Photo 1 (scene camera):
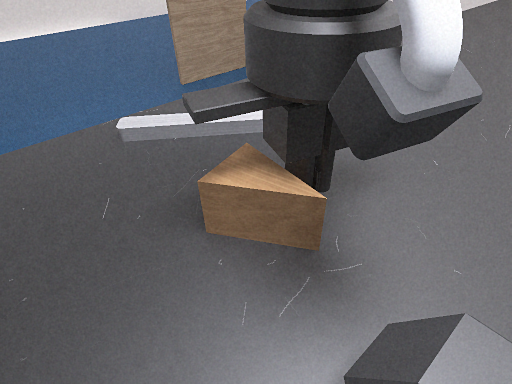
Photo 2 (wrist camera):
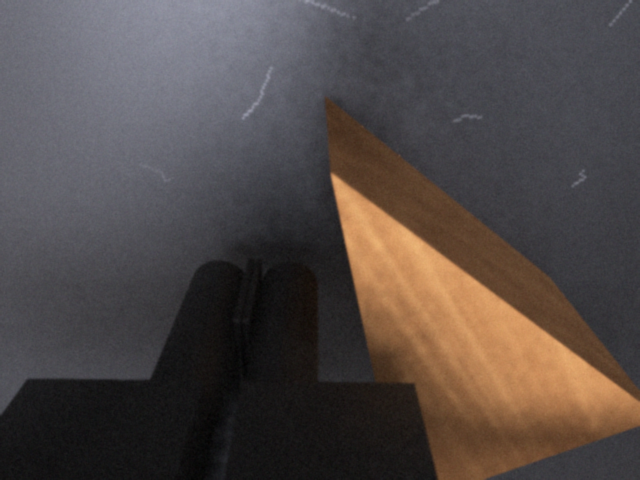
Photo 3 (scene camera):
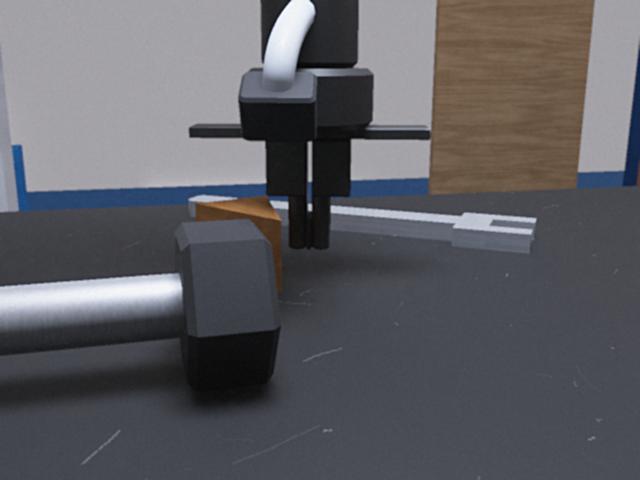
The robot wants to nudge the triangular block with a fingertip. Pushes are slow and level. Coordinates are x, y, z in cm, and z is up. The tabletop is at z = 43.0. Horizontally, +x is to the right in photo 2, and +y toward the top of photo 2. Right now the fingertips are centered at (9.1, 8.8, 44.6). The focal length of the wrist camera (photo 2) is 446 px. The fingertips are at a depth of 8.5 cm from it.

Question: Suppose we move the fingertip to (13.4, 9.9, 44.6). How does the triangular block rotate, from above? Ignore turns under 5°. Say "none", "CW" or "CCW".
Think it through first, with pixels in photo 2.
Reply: The push goes from (257, 307) to (491, 259).
In photo 2, it goes mostly right.
The center of mass is at (443, 311). Projected to the push's height, it's at (439, 301).
The push's line passes above the center of mass.
Pushing right, above the center of mass, turns it clockwise.
Answer: CW

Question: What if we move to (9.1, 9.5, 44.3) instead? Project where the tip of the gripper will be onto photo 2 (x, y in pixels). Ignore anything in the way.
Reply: (257, 269)
